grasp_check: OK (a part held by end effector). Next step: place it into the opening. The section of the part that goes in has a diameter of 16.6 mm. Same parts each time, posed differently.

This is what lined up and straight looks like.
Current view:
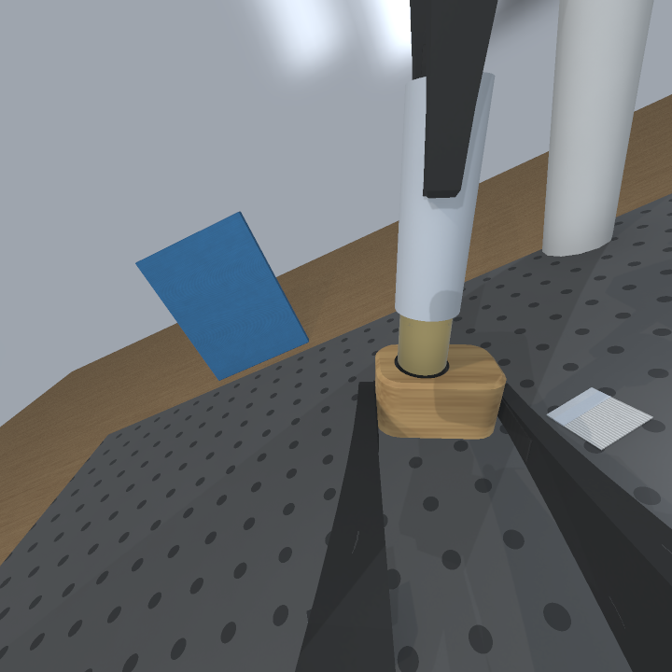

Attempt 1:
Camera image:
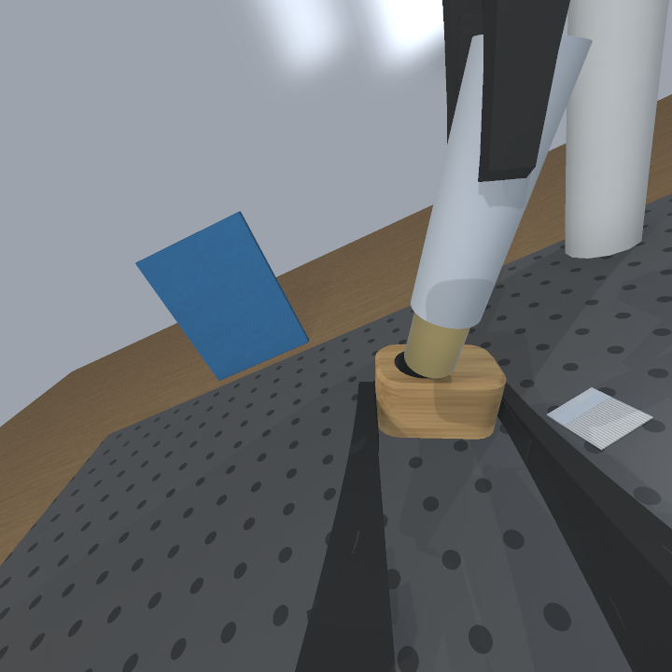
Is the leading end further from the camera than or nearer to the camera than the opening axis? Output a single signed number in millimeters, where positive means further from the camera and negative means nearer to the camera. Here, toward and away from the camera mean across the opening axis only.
-5
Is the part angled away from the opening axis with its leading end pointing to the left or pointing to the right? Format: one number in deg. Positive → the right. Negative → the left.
-8
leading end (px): (428, 361)

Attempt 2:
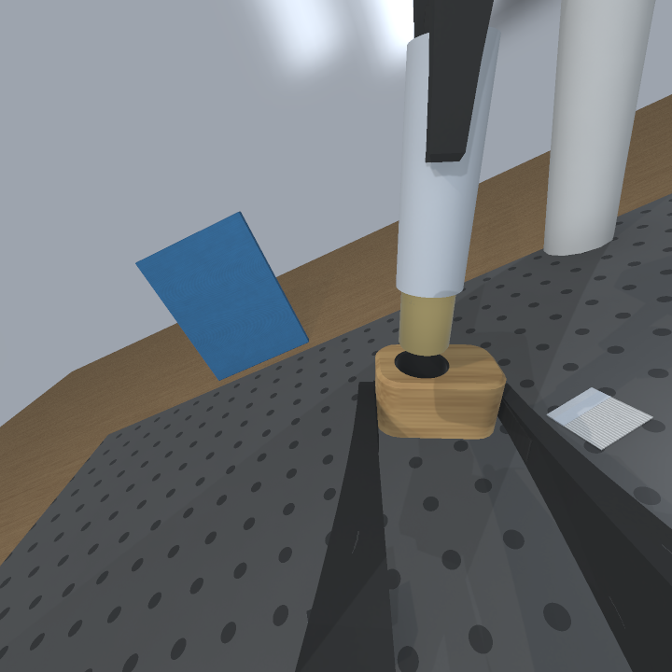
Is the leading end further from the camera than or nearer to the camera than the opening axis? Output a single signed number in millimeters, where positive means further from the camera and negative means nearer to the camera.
0
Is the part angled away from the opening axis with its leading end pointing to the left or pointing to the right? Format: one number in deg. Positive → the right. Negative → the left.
0
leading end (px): (423, 343)

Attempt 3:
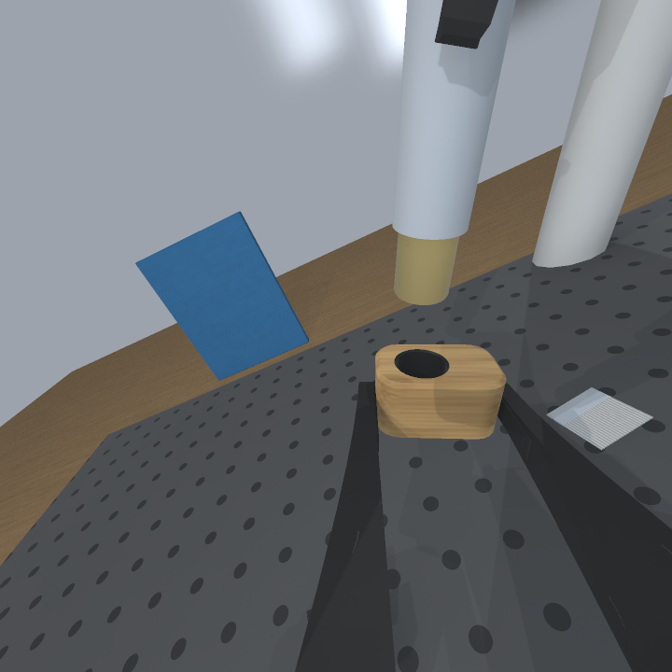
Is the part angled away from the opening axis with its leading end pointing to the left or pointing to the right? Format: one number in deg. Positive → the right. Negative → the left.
-3
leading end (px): (420, 291)
